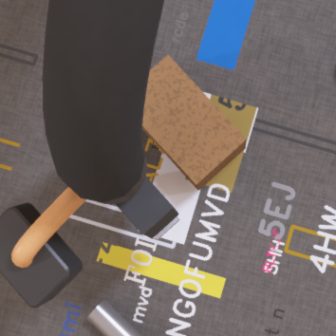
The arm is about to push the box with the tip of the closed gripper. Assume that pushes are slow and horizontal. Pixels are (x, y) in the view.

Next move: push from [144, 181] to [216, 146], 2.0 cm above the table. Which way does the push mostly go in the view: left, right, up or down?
right

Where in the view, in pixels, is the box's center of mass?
[183, 124]

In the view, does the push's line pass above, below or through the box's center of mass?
Below it

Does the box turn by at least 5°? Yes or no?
Yes
